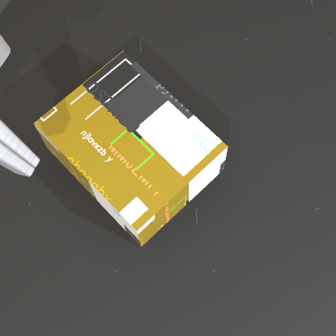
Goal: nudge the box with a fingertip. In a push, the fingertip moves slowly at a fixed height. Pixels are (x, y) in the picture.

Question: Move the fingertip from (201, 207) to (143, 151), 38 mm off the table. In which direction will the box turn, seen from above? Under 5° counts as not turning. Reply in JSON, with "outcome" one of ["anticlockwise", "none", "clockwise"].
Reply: {"outcome": "none"}
